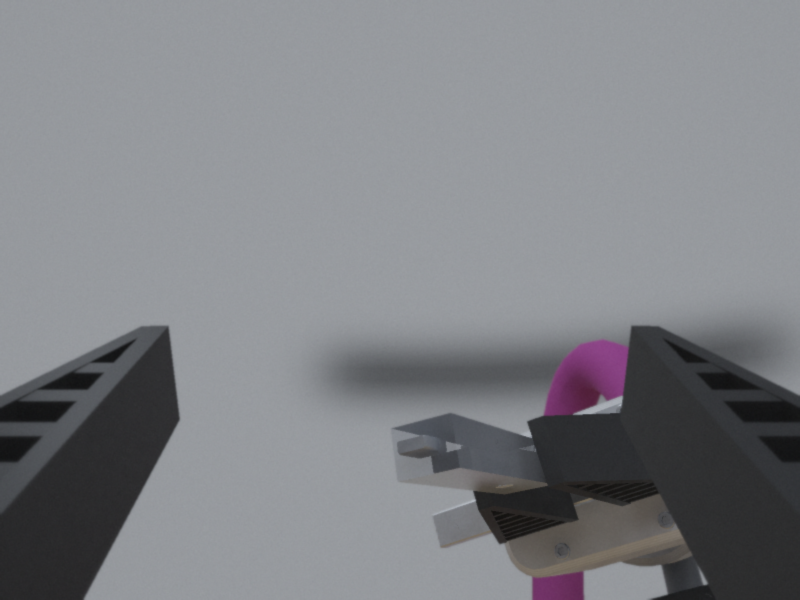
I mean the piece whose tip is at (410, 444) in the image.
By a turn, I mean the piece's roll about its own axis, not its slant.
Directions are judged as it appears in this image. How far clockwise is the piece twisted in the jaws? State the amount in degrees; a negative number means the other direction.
6.7
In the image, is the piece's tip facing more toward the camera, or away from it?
Toward
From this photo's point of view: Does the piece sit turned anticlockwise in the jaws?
No
